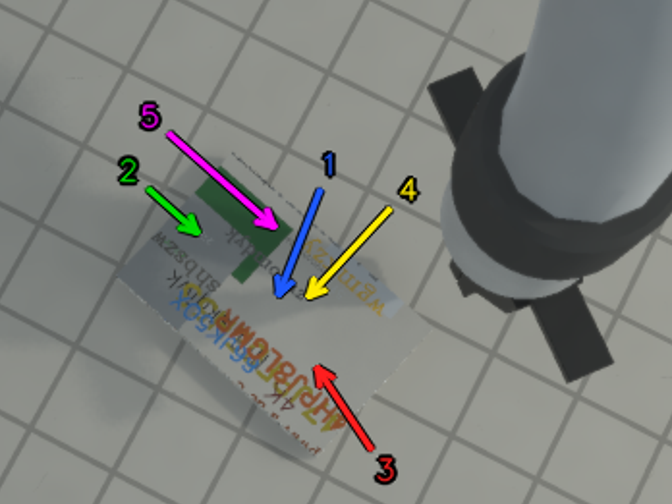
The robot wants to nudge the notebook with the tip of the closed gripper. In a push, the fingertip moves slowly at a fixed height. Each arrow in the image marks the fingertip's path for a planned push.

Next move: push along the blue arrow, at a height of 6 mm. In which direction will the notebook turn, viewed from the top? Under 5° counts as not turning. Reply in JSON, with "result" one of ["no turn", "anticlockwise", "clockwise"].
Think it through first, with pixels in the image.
The push goes from (319, 190) to (279, 294).
In the image, it goes mostly down.
The center of mass is at (273, 303).
The push's line passes through the center of mass.
Pushing down, through the center of mass, slides it with almost no turn.
Answer: {"result": "no turn"}
